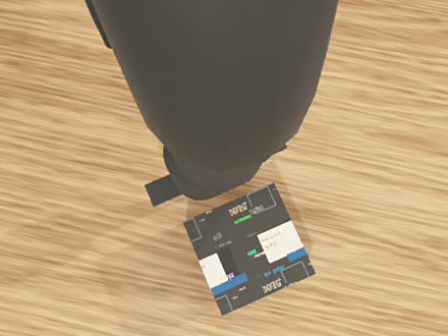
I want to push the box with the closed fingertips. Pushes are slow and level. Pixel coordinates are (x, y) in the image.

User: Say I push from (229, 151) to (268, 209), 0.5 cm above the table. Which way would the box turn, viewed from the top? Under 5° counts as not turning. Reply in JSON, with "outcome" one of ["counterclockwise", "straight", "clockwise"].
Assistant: {"outcome": "clockwise"}
